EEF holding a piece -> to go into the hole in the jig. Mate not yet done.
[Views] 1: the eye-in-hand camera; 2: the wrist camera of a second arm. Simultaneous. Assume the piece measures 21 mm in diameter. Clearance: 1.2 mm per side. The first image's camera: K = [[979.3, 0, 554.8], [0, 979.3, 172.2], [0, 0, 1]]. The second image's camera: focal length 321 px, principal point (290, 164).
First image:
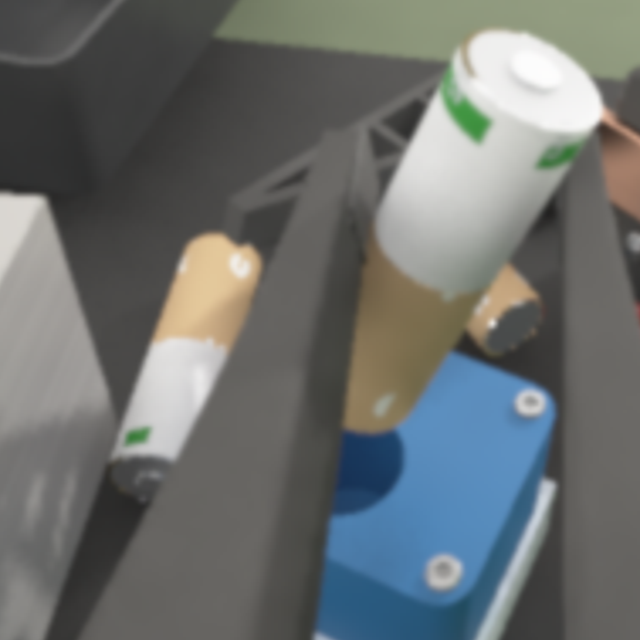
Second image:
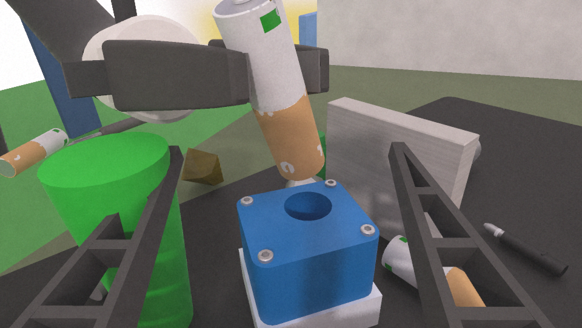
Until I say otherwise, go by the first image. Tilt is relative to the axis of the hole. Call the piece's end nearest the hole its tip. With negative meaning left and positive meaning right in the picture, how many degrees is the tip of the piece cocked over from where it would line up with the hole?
-20°
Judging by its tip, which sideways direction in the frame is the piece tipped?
Left
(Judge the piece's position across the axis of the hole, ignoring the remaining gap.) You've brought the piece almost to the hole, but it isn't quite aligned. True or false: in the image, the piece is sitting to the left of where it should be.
False
